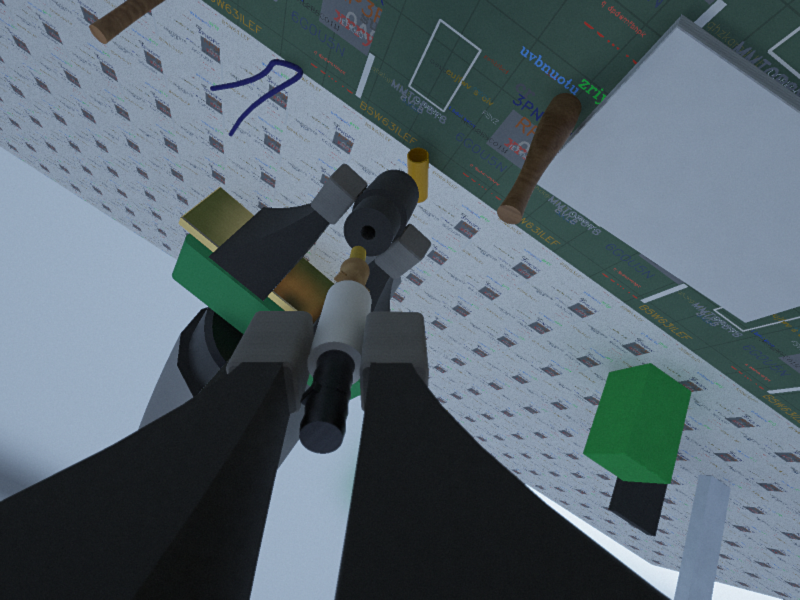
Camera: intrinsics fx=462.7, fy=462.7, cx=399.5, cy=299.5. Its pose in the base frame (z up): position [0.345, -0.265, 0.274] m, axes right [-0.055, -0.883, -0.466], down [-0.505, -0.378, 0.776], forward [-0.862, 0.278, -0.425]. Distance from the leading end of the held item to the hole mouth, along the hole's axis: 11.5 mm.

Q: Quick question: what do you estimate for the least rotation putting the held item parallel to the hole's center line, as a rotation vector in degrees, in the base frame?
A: [-9, -2, 5]

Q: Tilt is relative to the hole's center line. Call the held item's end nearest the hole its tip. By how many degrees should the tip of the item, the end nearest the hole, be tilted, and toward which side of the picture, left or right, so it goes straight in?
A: 10° to the right

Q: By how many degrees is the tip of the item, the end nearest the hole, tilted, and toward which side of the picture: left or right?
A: 10° to the left

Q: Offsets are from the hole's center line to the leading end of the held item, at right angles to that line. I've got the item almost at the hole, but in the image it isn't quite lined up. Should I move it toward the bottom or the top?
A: top

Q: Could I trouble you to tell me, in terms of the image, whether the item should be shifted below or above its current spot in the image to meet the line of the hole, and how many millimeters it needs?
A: Above, 1.5 mm

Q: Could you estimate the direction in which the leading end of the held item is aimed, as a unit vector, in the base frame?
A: [-0.52, 0.42, -0.74]

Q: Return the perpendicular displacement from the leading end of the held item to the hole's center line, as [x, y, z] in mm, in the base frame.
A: [1.3, 0.4, -0.7]
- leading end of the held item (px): (358, 252)
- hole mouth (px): (368, 232)
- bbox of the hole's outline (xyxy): [360, 225, 375, 239]
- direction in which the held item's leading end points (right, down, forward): [0.00, -0.47, 0.88]
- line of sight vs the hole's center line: 24 degrees
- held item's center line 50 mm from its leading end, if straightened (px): (284, 362)
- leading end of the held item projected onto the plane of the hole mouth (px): (368, 237)
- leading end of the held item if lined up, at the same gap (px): (357, 247)
